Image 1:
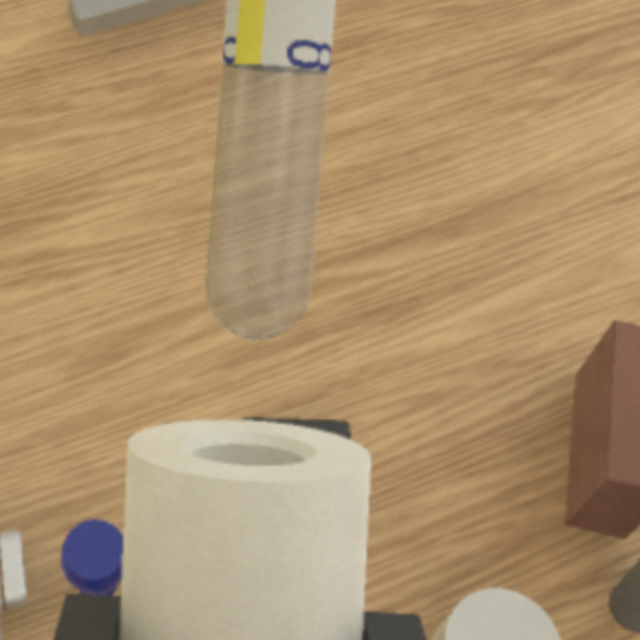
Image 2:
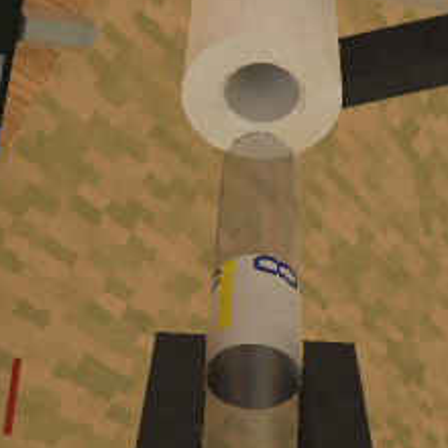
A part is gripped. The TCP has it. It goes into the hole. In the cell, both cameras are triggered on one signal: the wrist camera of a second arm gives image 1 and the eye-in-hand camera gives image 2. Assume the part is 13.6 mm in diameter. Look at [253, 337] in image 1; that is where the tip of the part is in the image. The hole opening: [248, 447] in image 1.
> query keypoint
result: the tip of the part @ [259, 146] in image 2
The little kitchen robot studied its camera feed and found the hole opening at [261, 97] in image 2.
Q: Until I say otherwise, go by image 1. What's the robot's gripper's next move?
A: It's lined up and straight, so slide it straight in.
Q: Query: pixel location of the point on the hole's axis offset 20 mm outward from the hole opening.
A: [255, 292]
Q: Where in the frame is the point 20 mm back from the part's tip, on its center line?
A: [266, 182]
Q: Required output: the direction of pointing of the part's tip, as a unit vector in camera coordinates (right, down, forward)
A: [-0.08, 1.00, 0.04]
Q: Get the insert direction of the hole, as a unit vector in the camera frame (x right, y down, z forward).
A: [-0.04, 1.00, 0.03]
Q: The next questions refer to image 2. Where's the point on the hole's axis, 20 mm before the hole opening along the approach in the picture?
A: [259, 168]
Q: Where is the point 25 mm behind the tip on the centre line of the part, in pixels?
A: [256, 243]
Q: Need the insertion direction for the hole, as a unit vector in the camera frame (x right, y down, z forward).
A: [0.05, -0.53, 0.85]
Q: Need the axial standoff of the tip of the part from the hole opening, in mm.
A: 14
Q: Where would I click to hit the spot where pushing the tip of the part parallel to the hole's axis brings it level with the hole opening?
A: [261, 97]
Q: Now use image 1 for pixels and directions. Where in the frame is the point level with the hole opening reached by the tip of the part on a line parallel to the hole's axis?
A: [248, 447]
